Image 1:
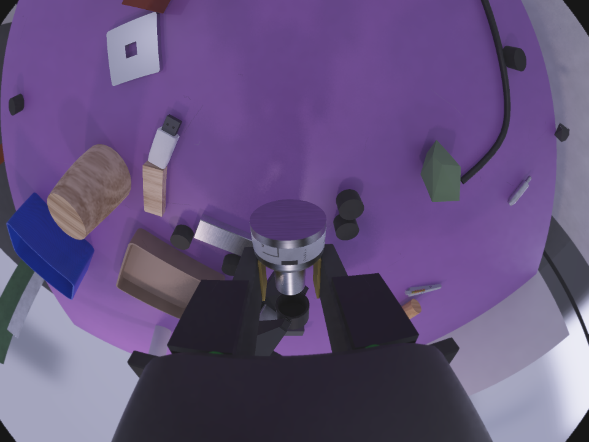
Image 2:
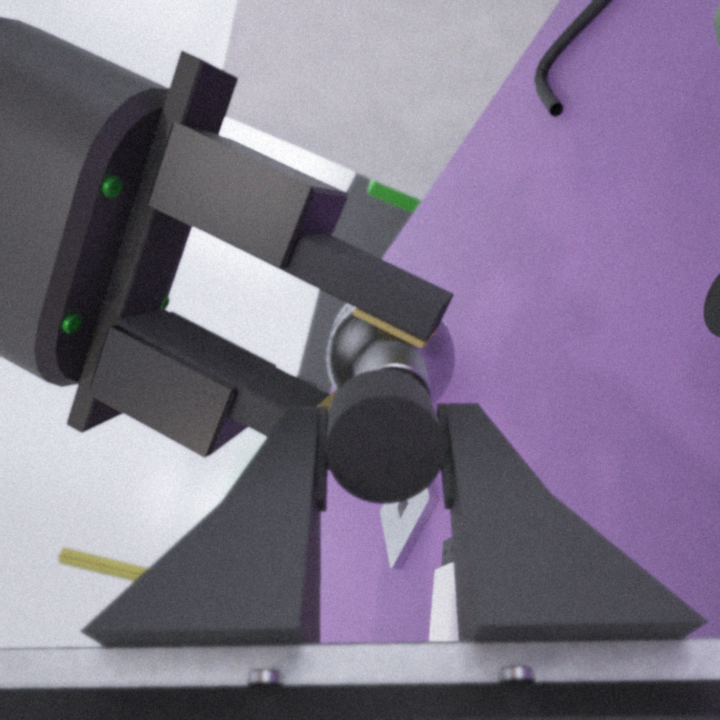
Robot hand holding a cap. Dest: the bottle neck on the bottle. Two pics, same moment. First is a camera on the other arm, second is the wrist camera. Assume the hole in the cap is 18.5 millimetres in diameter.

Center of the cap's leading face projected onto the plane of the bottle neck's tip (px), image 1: (291, 288)
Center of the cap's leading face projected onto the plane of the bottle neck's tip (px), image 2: (380, 391)
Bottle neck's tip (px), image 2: (393, 400)
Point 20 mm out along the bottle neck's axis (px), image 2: (396, 438)
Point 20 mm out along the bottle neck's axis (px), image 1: (291, 303)

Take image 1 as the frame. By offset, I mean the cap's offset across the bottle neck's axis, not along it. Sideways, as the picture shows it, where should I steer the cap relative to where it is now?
Further left

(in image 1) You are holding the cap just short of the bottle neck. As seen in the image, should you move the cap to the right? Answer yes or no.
No
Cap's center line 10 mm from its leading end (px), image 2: (384, 440)
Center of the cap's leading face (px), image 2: (381, 418)

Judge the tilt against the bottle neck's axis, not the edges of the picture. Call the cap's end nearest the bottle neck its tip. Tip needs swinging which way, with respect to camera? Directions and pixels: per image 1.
Away from the camera.
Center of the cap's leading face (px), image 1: (292, 304)

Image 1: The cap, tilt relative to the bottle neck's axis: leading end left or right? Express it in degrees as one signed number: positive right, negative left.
-1
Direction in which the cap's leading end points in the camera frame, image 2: [-0.02, -0.31, 0.95]
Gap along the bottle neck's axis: 15.1 mm
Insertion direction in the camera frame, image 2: [0.02, -0.31, 0.95]
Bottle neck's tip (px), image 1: (290, 284)
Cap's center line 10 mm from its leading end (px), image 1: (292, 312)
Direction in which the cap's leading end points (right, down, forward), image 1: [-0.04, -0.81, -0.58]

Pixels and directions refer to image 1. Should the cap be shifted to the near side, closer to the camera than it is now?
No

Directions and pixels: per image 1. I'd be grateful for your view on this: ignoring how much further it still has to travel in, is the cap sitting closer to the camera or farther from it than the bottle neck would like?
closer
